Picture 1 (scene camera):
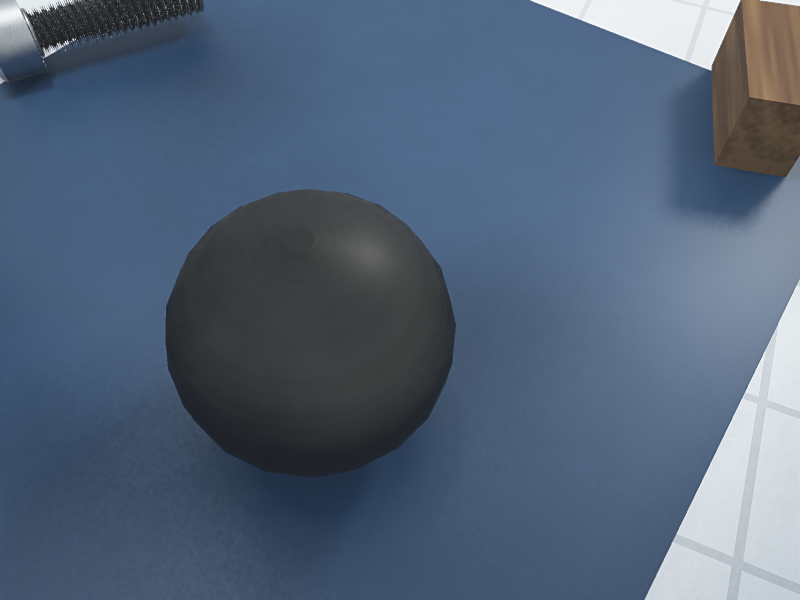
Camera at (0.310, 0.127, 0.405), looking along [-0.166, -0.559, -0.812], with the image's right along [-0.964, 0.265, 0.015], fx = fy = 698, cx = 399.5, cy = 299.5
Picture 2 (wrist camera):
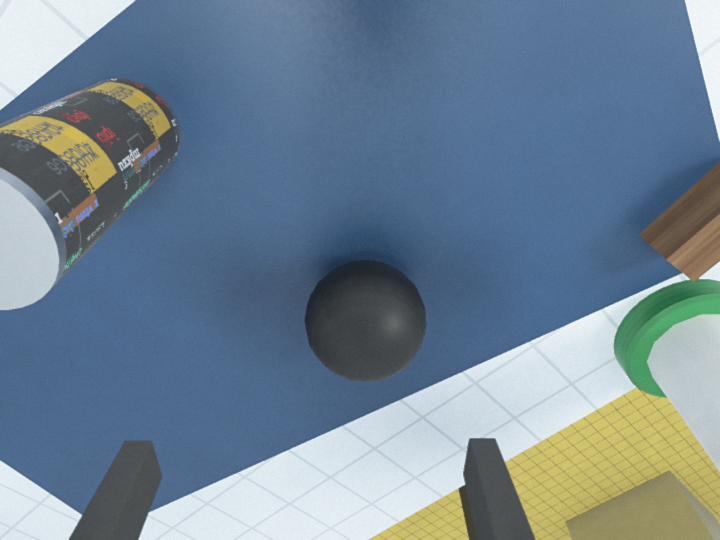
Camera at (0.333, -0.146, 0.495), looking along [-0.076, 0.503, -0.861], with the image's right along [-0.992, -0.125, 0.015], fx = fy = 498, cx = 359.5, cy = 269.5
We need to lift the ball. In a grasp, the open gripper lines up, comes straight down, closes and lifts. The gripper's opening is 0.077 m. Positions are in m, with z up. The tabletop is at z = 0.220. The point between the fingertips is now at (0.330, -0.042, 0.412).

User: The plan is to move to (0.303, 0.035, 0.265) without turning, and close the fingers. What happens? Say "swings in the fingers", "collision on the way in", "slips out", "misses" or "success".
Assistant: success

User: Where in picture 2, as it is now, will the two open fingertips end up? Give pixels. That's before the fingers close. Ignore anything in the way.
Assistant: (299, 339) and (430, 339)

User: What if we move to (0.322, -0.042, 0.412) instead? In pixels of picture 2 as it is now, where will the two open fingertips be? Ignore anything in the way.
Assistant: (190, 461) and (497, 459)

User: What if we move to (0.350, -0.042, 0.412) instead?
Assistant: (75, 453) and (388, 451)

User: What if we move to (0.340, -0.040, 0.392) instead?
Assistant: (145, 403) and (415, 401)

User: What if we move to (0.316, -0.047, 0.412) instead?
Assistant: (214, 449) and (525, 447)
